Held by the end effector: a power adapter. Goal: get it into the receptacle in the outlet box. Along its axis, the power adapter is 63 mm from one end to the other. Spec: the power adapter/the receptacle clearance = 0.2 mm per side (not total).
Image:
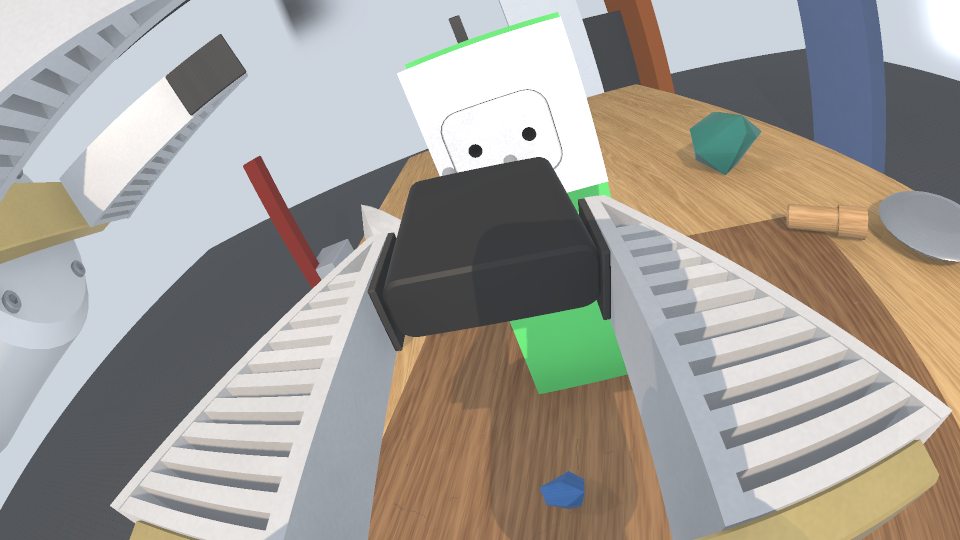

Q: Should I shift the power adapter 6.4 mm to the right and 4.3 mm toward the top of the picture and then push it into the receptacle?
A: Not yet. Tilt the power adapter's back end 7 degrees to the left and 3 degrees toward the top of the picture, pivoting on its tip. Roll it 8 degrees anticlockwise, as seen from its back end. Then make that move, and guide it straight in.
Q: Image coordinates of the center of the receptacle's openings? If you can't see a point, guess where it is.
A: [502, 142]
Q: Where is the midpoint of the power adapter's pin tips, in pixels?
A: [479, 166]
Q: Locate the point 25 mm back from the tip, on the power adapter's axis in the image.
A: [483, 201]
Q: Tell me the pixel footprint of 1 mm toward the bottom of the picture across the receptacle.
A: 2.9
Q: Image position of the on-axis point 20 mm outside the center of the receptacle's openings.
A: [500, 158]
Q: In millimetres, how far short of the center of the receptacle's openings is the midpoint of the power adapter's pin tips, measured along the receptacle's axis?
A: Can't tell exactly from nearly end-on: roughly 13 to 28 mm. A side view would settle it.
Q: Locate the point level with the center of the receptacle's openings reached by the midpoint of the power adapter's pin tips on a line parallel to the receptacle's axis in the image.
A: [482, 154]
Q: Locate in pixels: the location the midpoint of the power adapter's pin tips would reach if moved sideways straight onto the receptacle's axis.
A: [500, 154]
